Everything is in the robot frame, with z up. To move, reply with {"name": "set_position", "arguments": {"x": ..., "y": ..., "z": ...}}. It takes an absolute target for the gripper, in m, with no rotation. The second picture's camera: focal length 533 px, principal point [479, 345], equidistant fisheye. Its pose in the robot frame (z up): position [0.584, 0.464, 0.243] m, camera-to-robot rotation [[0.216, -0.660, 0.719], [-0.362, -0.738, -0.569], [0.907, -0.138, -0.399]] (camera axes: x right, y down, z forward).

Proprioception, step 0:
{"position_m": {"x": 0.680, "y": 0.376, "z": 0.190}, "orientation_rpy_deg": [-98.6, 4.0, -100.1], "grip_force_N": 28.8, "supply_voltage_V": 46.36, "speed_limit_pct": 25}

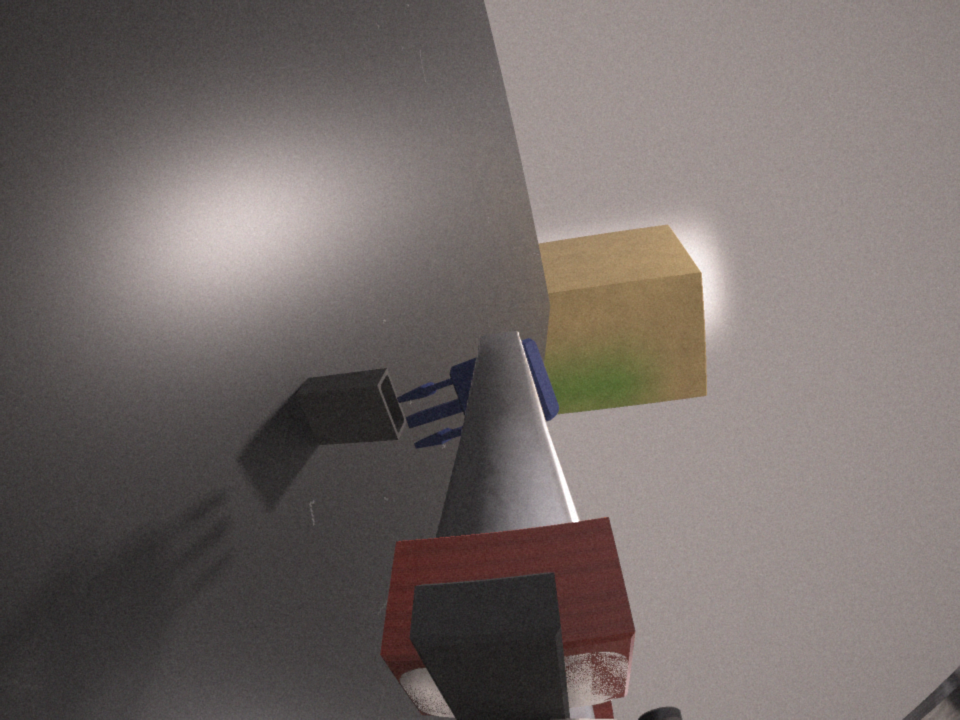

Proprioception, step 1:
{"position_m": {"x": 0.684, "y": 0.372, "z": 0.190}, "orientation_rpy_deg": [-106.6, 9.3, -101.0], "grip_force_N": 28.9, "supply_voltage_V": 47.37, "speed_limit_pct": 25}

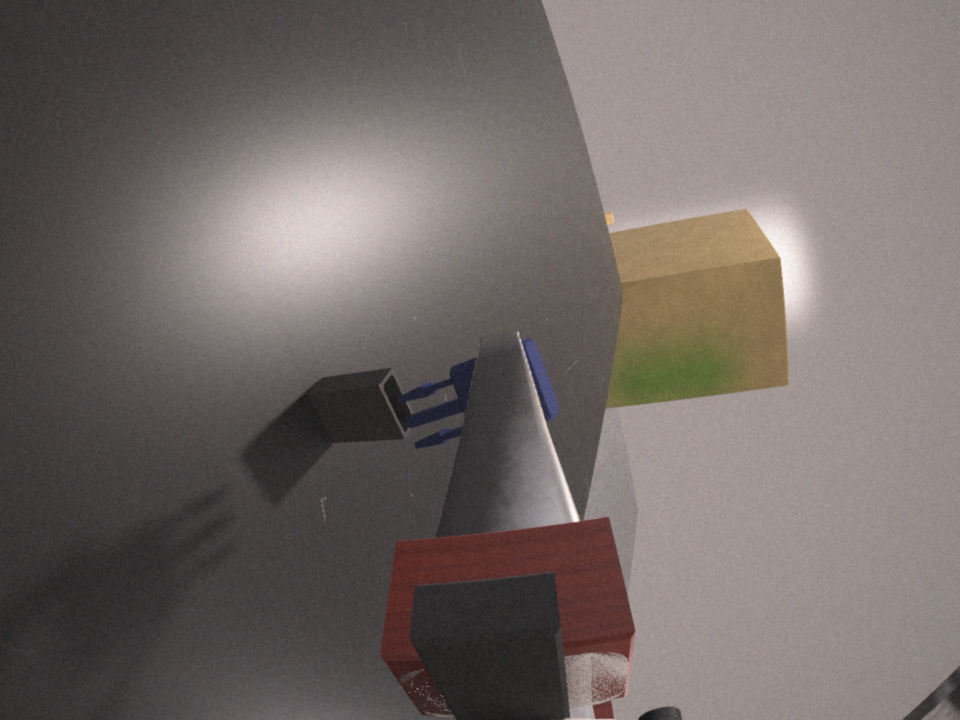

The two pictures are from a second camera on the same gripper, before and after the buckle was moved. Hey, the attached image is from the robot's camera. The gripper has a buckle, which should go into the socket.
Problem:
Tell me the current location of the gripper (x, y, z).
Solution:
{"x": 0.684, "y": 0.372, "z": 0.190}
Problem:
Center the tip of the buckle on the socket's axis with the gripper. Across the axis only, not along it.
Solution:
{"name": "set_position", "arguments": {"x": 0.693, "y": 0.370, "z": 0.190}}
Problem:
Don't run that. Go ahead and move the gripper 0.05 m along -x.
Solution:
{"name": "set_position", "arguments": {"x": 0.634, "y": 0.372, "z": 0.190}}
